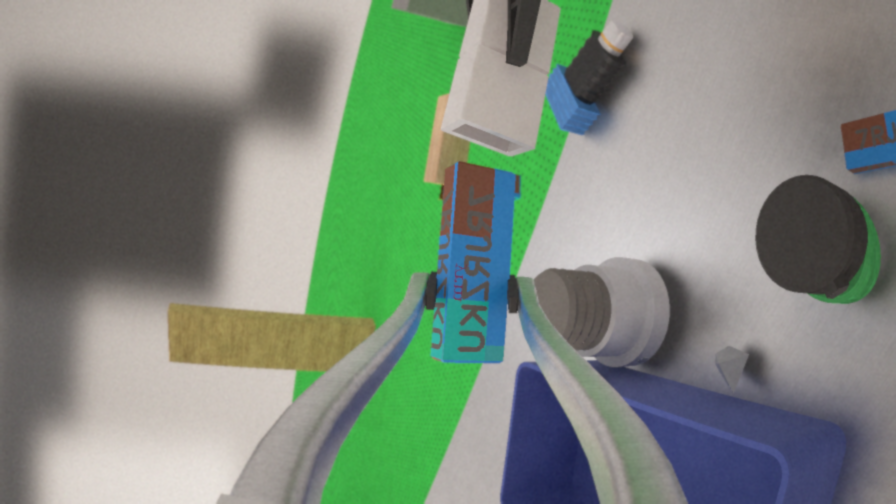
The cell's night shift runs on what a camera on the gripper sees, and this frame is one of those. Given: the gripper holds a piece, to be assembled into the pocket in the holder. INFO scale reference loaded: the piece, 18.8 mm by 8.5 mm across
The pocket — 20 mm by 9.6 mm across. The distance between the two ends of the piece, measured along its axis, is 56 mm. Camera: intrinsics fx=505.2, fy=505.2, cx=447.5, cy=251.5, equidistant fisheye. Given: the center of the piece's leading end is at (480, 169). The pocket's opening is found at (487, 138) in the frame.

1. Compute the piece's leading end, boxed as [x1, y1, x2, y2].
[448, 161, 512, 176]

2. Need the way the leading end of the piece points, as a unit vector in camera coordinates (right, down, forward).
[0.08, -0.99, 0.11]

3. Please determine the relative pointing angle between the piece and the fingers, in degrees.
63

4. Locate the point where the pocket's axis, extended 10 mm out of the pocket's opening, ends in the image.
(480, 170)

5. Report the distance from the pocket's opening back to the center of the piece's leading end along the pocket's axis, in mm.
9.7

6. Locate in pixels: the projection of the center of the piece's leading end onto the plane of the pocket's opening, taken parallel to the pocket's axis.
(487, 138)

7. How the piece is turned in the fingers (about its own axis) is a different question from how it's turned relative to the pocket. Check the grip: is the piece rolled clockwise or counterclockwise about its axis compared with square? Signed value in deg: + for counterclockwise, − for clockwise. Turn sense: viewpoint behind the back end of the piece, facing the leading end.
-27

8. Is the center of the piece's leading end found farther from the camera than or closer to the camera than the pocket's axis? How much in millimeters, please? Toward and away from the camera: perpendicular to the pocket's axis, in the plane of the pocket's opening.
0.1 mm farther

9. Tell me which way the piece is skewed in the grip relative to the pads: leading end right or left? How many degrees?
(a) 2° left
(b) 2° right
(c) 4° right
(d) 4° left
b

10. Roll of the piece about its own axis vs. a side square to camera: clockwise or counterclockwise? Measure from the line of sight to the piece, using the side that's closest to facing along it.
Clockwise

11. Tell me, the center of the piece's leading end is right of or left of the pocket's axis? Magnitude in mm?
0.0 mm

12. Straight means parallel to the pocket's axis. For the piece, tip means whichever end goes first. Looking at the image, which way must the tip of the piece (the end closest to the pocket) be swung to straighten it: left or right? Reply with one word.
right

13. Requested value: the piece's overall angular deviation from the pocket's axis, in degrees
9
